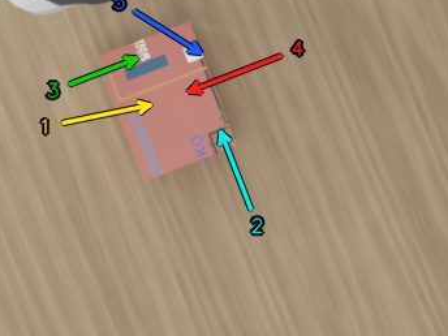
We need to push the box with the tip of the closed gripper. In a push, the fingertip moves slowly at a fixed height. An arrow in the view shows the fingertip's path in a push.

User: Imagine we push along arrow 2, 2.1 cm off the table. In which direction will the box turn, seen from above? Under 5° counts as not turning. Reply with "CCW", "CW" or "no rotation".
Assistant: CCW
